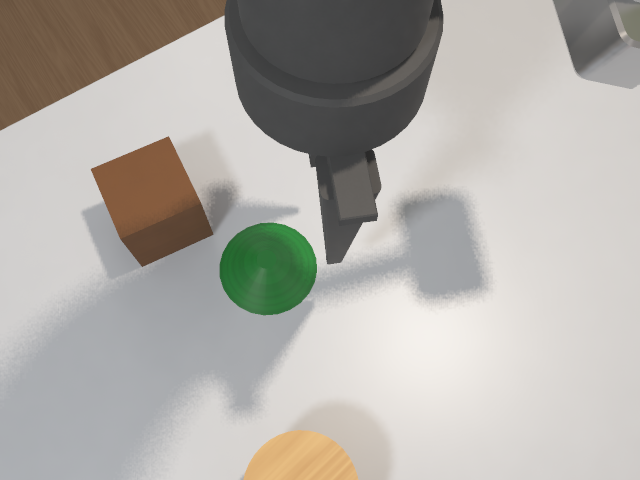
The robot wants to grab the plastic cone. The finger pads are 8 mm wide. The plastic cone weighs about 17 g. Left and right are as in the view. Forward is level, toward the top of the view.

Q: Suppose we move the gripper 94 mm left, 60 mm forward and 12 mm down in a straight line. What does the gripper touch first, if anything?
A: The cube
